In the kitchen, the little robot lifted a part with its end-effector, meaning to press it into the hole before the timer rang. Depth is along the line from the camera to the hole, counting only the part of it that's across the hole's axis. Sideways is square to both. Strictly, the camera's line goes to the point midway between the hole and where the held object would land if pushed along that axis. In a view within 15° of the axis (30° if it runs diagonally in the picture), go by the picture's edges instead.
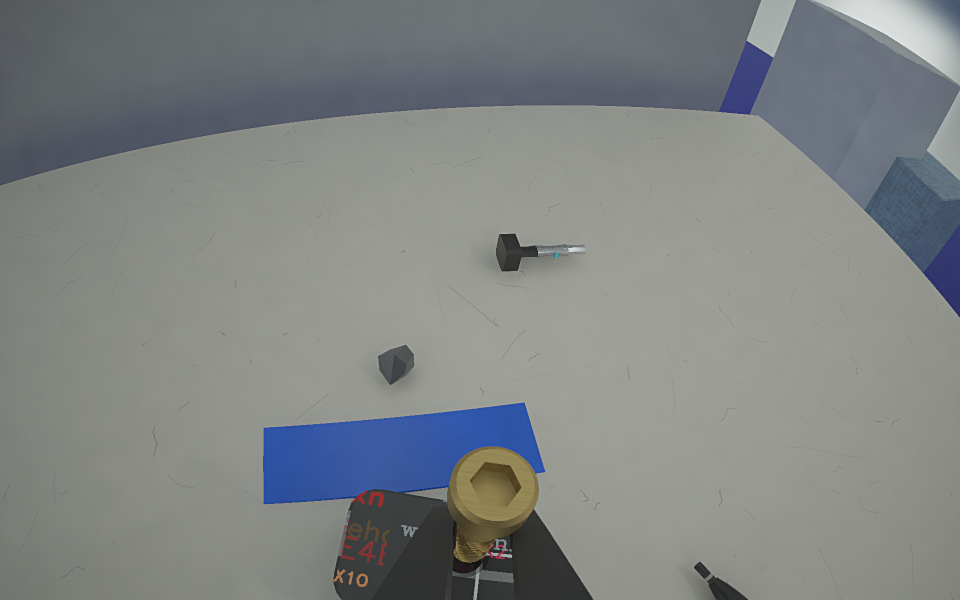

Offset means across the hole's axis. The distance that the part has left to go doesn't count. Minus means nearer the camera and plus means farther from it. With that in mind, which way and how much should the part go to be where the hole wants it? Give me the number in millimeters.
-2.0 mm
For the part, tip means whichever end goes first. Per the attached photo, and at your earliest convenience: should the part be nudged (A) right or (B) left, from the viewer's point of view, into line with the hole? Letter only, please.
B
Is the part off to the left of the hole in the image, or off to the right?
It's off to the right.
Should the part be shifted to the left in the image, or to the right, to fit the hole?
It should be shifted to the left.
